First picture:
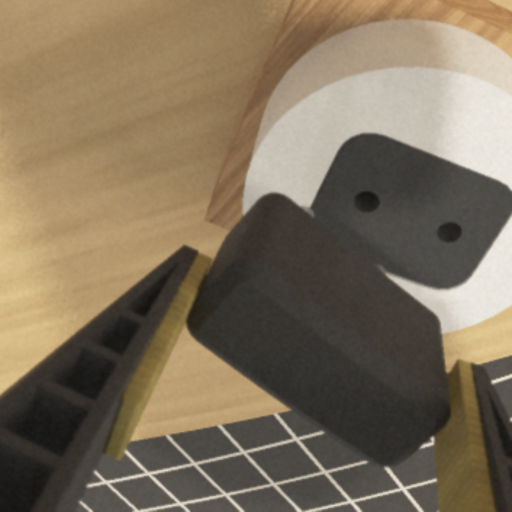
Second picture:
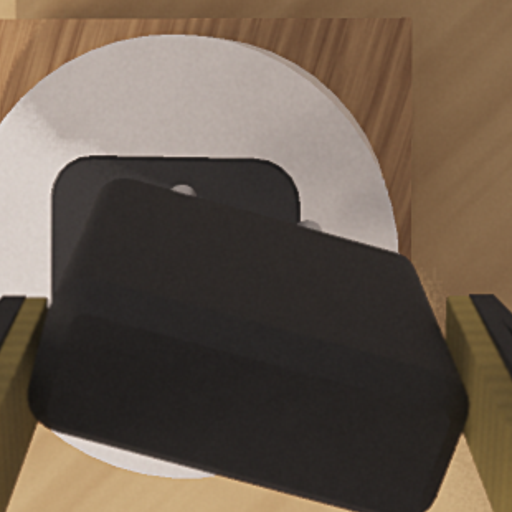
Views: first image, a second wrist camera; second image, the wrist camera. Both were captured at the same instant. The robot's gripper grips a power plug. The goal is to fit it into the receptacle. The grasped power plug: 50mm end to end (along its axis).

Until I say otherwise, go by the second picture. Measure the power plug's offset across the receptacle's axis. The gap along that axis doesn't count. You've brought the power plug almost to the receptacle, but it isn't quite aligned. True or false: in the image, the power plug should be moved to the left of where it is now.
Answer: True

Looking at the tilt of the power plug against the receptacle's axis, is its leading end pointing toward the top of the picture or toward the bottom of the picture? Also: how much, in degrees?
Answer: 12 deg up

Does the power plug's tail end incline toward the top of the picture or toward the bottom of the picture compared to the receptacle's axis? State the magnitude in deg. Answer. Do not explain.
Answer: 12 deg down
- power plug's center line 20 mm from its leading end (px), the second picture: [245, 276]
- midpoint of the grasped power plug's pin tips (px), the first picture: [339, 243]
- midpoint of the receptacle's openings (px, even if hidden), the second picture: [172, 258]
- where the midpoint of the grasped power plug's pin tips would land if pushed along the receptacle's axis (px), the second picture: [249, 208]
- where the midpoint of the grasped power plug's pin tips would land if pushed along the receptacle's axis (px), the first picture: [340, 227]
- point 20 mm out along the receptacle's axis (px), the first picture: [412, 279]

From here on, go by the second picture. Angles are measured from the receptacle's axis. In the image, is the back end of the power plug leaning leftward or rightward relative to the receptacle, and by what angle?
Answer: Rightward, 6°

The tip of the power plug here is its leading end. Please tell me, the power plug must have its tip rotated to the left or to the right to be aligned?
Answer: To the right.
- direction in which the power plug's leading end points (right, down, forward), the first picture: [0.00, -0.25, 0.97]
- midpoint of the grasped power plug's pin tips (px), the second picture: [245, 215]

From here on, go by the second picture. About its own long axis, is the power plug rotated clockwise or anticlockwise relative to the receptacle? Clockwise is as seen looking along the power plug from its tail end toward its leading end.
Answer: clockwise

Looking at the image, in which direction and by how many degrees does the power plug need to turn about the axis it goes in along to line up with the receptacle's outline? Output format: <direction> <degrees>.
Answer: counterclockwise 17

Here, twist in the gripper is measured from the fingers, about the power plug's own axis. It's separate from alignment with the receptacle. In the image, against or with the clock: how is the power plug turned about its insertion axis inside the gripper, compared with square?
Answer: with the clock

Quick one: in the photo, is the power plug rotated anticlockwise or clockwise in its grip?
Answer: It's rotated clockwise in its grip.
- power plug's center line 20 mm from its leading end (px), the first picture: [332, 288]
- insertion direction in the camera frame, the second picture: [0.15, -0.02, 0.99]

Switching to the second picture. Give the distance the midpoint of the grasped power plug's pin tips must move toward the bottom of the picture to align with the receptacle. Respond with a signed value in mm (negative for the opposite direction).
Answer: +8.0

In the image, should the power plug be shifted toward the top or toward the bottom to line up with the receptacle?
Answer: Toward the bottom
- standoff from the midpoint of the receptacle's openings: 5.8 mm
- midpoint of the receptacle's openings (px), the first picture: [408, 217]
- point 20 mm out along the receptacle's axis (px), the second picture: [144, 291]
